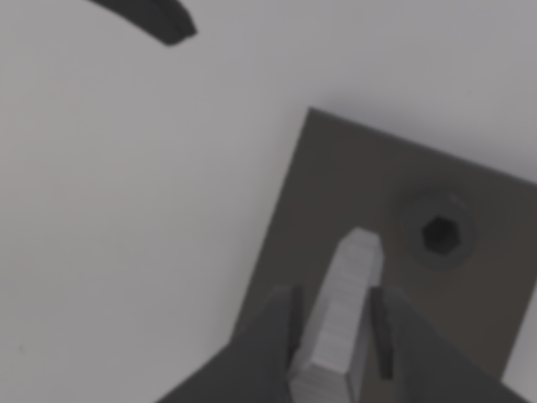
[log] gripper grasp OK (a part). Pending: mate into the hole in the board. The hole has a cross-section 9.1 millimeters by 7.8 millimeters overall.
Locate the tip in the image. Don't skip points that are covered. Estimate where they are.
(361, 249)

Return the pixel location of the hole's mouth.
(441, 235)

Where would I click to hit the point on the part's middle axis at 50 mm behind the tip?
(329, 361)

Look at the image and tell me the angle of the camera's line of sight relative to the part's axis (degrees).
16°

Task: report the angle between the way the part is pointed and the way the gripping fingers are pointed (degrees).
8°

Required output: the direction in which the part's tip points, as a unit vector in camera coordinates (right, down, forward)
[0.15, -0.01, 0.99]

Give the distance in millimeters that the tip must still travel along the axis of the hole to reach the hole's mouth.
26 mm

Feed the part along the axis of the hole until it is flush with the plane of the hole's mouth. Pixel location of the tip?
(355, 210)

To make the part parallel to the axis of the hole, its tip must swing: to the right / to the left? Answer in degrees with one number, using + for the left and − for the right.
6

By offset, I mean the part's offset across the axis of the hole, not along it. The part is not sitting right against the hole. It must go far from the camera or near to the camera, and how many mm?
Far from the camera, by 11 mm.

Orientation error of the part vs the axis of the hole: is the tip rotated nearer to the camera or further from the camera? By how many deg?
further, 5°

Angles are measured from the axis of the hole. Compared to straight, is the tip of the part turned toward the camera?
No
